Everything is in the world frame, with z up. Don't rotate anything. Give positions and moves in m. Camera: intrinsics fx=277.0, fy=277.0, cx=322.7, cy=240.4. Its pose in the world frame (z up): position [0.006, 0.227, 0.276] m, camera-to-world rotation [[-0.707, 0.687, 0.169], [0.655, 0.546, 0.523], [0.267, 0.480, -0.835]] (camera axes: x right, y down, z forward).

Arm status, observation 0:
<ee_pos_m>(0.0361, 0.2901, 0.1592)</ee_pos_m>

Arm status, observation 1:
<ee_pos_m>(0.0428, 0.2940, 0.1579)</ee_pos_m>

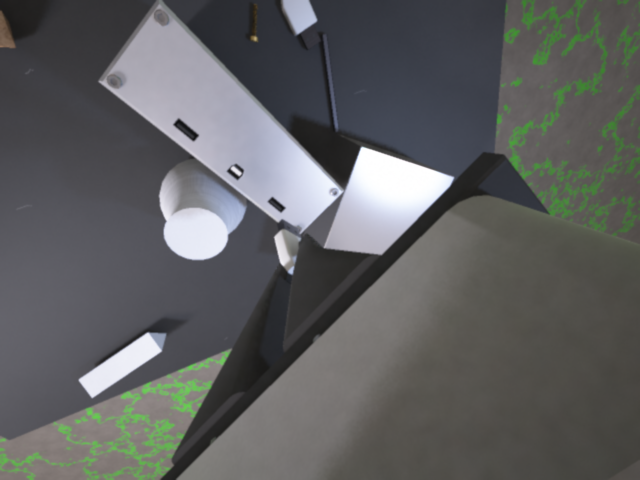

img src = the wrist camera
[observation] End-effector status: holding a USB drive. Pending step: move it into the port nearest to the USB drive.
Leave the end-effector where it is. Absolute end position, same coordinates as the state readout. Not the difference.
(0.0428, 0.2940, 0.1579)

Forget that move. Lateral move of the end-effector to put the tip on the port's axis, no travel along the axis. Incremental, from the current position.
(0.0027, 0.0011, 0.0000)
